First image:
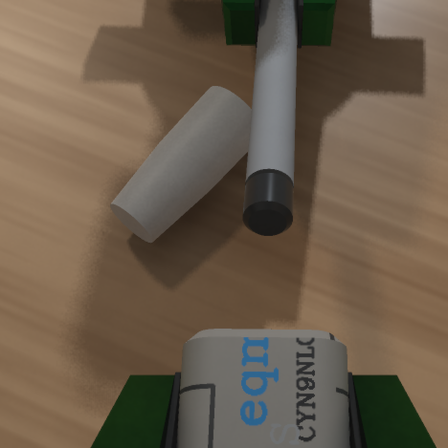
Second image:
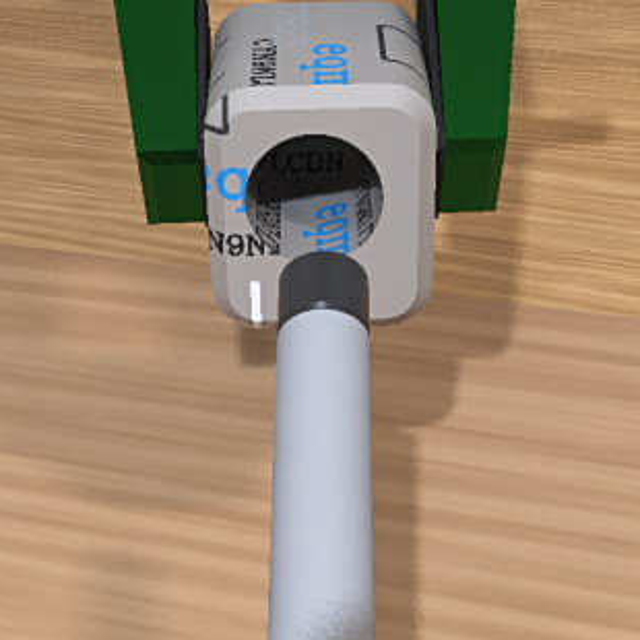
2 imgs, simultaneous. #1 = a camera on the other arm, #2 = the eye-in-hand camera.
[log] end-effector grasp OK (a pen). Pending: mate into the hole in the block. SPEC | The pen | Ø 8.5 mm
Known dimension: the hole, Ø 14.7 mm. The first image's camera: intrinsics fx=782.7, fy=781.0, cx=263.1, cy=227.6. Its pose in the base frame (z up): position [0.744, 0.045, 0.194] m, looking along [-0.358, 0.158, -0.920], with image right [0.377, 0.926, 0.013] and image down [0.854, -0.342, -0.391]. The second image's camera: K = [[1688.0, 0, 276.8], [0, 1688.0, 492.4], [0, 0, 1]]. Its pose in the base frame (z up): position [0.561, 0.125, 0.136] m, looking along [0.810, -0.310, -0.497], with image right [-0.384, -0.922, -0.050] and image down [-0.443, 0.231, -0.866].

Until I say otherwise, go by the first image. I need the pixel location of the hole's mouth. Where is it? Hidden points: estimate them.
[270, 350]

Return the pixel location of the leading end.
[267, 222]

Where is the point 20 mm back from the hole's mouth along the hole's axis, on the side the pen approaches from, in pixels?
[271, 236]

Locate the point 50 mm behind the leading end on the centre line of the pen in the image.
[276, 51]

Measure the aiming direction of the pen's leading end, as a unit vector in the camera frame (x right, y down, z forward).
[-0.04, 0.73, -0.68]

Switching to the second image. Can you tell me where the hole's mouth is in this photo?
[314, 199]

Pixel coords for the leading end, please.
[323, 277]

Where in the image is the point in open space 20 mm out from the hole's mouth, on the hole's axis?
[316, 285]

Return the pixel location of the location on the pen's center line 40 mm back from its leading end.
[321, 622]

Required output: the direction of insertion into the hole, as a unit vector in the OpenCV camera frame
[0.01, -0.55, 0.83]

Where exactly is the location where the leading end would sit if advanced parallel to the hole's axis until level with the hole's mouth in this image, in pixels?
[320, 185]

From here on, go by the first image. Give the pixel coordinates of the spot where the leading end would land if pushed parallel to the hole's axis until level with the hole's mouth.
[265, 347]

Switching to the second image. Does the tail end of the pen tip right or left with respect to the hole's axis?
left

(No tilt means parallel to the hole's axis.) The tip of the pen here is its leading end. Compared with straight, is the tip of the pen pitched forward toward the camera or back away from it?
The tip is pitched forward toward the camera.

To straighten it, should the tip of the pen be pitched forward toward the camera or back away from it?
The tip should be pitched back away from the camera.

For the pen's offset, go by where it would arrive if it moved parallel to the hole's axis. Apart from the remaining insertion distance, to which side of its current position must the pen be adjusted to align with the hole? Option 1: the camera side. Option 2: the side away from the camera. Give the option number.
2

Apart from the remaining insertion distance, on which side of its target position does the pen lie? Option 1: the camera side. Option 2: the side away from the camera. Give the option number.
1
